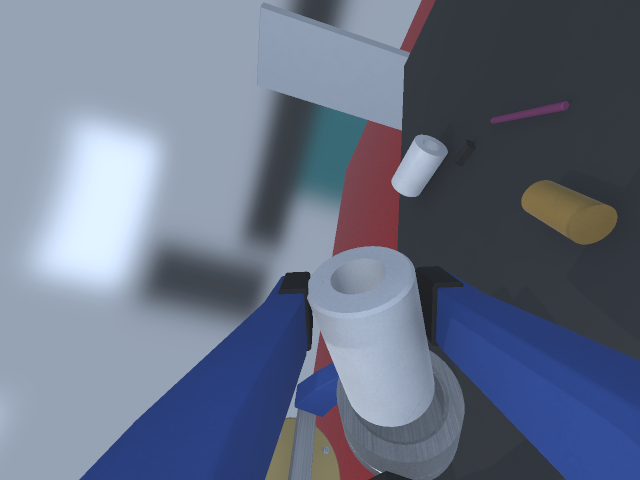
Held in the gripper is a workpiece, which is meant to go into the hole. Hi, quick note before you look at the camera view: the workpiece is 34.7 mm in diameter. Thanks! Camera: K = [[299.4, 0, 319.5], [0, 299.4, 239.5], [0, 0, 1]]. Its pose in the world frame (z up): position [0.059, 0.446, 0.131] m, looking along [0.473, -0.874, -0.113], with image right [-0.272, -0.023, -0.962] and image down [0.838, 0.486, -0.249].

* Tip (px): (388, 381)
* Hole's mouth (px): (397, 390)
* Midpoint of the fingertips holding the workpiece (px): (363, 296)
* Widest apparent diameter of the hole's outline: 95 px
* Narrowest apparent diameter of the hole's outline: 83 px
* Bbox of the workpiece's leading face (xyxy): [346, 345, 434, 426]
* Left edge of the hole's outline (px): (353, 387)
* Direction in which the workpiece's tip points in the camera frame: [0.29, 0.84, 0.47]
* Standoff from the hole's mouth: 16.9 mm
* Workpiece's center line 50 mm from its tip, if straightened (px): (383, 290)
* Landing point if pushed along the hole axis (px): (389, 403)

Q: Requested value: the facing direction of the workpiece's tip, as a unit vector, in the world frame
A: [0.84, -0.01, -0.54]

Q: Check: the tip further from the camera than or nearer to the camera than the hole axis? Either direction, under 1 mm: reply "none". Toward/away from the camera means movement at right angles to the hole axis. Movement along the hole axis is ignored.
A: Nearer

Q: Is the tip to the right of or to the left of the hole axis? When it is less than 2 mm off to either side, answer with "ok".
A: Left

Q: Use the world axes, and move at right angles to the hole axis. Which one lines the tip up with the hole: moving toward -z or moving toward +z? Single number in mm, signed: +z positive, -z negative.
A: -3.7

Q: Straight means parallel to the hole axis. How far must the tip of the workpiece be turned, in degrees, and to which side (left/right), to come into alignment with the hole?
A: 8 degrees, left

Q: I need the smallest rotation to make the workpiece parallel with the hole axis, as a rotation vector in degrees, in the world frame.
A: [-3, -8, -4]

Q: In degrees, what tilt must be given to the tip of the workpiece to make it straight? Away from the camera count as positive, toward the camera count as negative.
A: +3°

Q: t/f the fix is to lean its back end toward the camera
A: true
